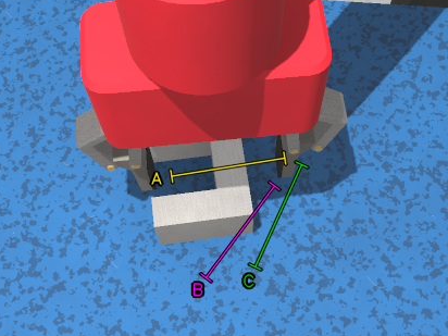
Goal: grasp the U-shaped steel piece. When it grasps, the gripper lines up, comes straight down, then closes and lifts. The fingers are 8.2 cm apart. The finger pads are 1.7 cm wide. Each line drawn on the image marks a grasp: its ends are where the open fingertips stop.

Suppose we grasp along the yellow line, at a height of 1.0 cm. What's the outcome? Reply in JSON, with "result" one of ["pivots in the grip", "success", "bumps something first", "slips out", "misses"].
{"result": "success"}
